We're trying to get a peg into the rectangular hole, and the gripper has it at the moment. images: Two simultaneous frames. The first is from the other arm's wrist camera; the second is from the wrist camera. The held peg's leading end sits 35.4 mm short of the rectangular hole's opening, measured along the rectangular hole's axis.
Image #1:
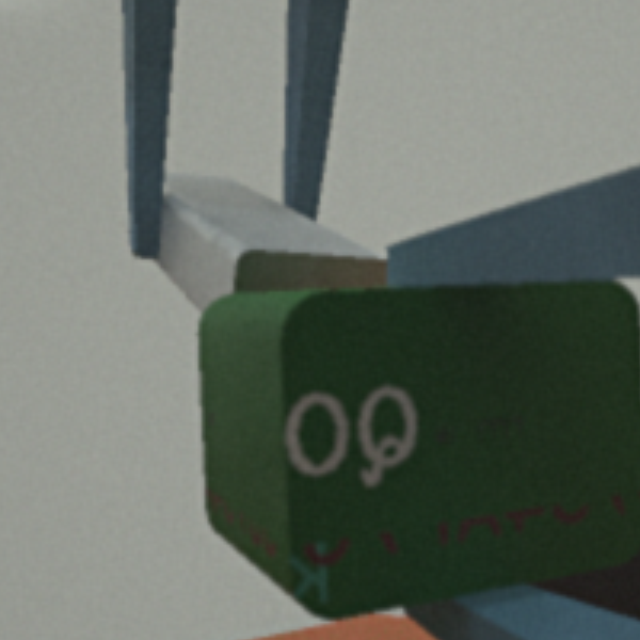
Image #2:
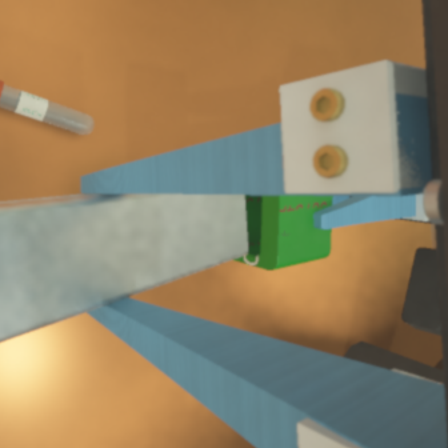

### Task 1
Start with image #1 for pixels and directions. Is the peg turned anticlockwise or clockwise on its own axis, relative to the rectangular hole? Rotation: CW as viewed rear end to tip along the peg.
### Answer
anticlockwise
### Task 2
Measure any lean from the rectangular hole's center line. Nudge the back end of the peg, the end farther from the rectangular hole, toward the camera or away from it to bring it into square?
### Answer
Away from it
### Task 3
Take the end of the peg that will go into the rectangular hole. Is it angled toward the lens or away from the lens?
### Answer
Away from the lens
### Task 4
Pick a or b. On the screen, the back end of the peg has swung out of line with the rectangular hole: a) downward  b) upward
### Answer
b
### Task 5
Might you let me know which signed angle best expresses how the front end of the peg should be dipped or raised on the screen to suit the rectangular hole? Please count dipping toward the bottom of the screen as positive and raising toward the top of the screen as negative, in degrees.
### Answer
-13°
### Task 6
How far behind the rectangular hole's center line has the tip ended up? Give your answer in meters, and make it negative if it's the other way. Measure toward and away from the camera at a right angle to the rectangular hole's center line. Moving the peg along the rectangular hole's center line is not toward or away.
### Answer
0.0037
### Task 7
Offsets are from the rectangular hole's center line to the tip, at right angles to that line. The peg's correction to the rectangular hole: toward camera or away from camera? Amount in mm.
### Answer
Toward camera, 3.7 mm.
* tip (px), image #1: (315, 304)
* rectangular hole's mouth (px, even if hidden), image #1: (340, 420)
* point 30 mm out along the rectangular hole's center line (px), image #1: (289, 405)
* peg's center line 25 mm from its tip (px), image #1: (281, 278)
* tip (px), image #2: (225, 217)
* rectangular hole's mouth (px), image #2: (244, 221)
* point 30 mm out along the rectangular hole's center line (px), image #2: (204, 226)
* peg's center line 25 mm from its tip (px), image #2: (195, 224)
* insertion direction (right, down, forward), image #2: [0.84, -0.03, 0.55]
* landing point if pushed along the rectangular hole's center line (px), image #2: (274, 211)
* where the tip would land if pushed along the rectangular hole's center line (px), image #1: (378, 304)
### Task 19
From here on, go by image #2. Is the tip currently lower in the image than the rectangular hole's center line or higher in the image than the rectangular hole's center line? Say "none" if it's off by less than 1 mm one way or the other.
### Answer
higher
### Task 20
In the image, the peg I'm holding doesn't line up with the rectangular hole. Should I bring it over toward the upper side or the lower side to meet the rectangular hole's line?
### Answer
lower
